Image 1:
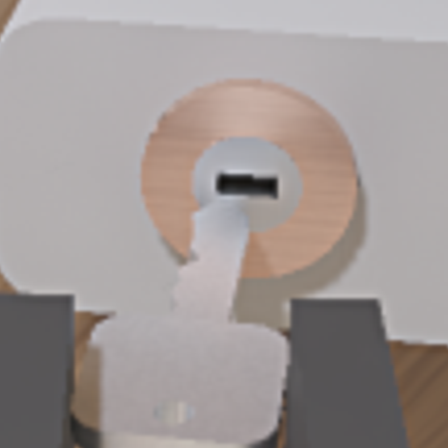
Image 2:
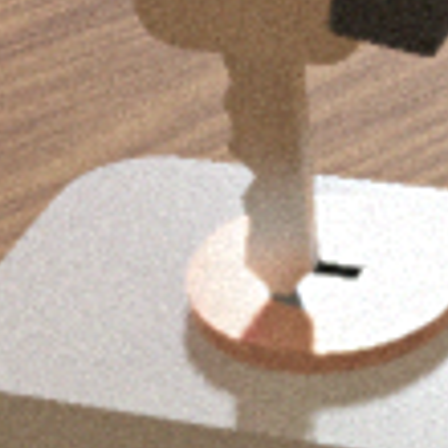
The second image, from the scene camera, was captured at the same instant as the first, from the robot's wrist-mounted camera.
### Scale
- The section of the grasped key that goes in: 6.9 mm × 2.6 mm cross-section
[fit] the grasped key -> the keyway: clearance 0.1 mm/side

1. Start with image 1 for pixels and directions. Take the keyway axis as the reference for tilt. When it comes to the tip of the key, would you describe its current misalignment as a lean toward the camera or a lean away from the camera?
Toward
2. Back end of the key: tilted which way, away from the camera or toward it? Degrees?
Away from the camera, 2°
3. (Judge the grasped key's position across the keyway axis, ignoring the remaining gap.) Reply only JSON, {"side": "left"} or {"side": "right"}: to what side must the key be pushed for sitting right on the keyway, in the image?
{"side": "right"}
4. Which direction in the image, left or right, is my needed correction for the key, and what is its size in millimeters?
Right, 2.0 mm
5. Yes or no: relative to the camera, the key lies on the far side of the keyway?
Yes
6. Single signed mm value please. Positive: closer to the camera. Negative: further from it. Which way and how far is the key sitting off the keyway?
-4.1
